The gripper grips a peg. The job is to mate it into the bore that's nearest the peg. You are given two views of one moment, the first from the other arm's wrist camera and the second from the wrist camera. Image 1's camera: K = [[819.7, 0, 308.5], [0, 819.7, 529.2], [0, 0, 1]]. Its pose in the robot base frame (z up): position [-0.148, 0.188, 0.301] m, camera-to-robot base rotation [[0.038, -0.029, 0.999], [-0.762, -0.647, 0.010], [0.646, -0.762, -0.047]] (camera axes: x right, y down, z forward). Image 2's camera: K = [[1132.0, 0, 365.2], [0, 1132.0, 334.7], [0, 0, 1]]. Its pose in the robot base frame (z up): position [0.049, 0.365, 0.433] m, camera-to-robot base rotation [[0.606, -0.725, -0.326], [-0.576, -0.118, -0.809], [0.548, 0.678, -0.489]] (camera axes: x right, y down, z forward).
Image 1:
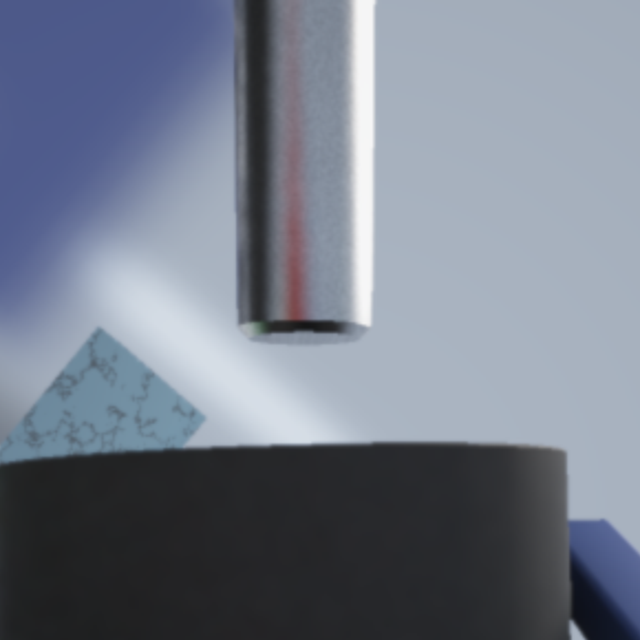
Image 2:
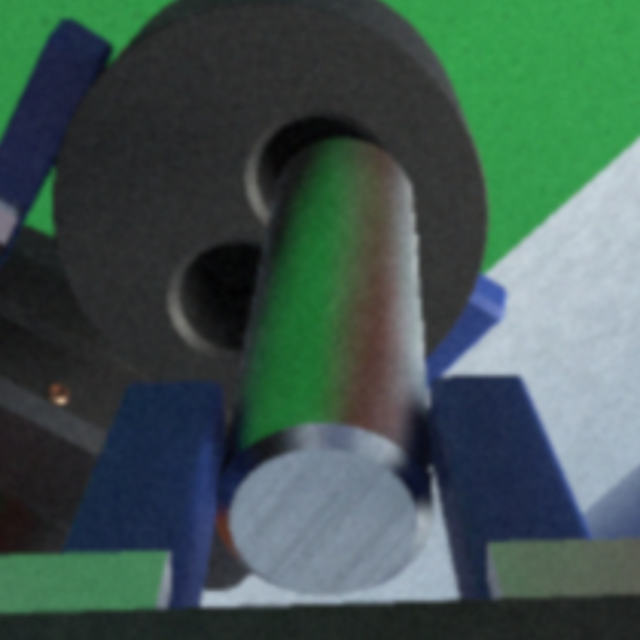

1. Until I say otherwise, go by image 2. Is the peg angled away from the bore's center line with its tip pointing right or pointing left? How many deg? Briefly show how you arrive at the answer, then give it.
Tip at [343, 200]
50 mm back along its center line: [334, 350]
If it were straight, that would be at [343, 321]
The difference has a component of 8.1 px left
At about 7.48 px/mm, that's 8.1 / 7.48 = 1.1 mm
Its back end leans asin(1.1 / 50) = 1° that way, so its tip points right
Final answer: Right, 1 deg
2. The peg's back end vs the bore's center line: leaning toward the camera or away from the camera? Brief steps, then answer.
Tip at [343, 200]
50 mm back along its center line: [334, 350]
If it were straight, that would be at [343, 321]
The difference has a component of 30.2 px away from the camera
At about 6.76 px/mm, that's 30.2 / 6.76 = 4.5 mm
Its back end leans asin(4.5 / 50) = 5° that way, so its tip points toward the camera
Final answer: Away
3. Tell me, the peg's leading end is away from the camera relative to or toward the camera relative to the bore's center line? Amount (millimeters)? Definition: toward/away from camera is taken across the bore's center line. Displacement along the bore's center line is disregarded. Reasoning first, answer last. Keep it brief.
Image 2: tip at [343, 200], bore at [318, 179]
Image 1: tip at [304, 339], bore at [296, 466]
Let g be the gap along the axis, d the offset away from image 2's camera, and s the offset to the right in image 2
s ≈ 4.7 mm
In image 2 it looks 3.2 mm out along the axis: 0.3 g + 0.95 d - 0.03 s = 3.2
In image 1 it looks 22.6 mm out along the axis: 1.0 g + 0.04 d - 0.02 s = 22.6
Solving: g = 22.8 mm, d = -3.7 mm
Final answer: Toward, 3.7 mm
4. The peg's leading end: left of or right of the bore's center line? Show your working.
Tip at [343, 200], bore at [318, 179]
Gap along the axis ≈ 22.9 mm
Pushed straight in, it lands at [343, 162]
Its miss has a component of 24.6 px right
Scale that way ≈ 5.22 px/mm
Offset = 24.6 / 5.22 = 4.7 mm
Final answer: Right
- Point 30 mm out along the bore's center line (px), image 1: [291, 291]
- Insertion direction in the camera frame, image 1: [0.03, 1.00, 0.03]
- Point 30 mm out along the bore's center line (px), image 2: [314, 234]
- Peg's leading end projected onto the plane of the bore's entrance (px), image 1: [308, 467]
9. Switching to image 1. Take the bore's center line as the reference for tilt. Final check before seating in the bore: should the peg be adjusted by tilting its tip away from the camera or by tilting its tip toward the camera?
It should be adjusted by tilting its tip 5° toward the camera.
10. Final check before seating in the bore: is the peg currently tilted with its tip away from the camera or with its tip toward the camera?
It is tilted with its tip 5° away from the camera.
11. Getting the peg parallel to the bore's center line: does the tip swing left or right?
Right
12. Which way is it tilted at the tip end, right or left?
left
